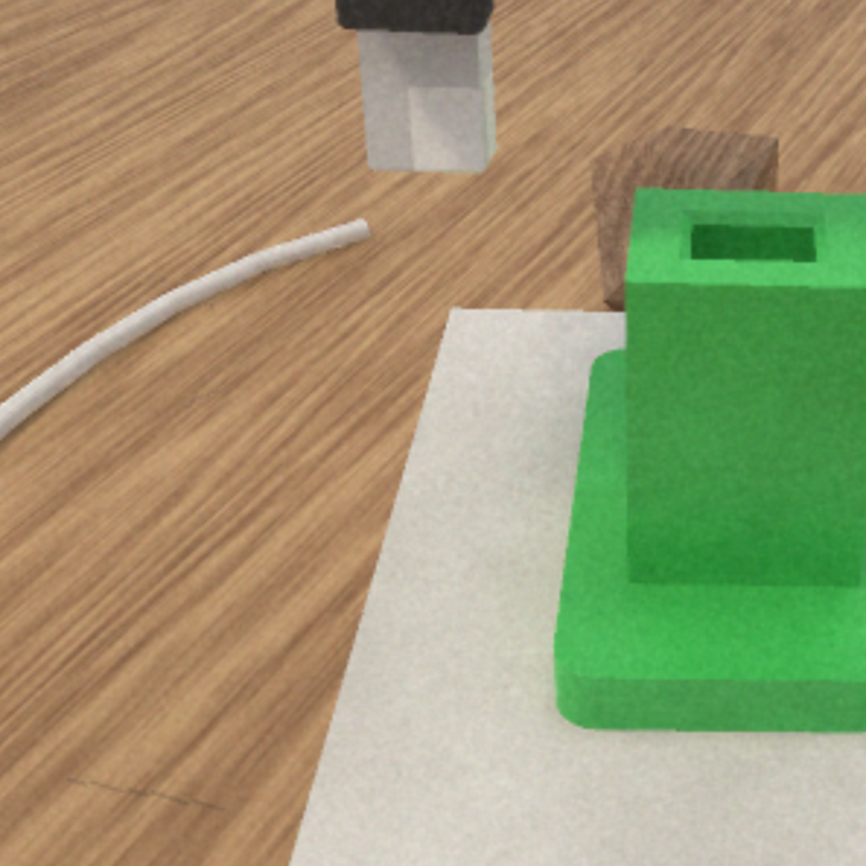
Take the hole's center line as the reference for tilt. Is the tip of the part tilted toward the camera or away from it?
toward
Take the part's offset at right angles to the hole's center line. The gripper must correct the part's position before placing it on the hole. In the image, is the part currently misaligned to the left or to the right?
To the left
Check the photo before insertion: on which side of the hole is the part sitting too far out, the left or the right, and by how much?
The left, 41.1 mm
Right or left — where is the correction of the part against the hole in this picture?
Right
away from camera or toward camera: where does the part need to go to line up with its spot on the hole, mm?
toward camera, 7.5 mm
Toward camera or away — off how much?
7.5 mm away from the camera.
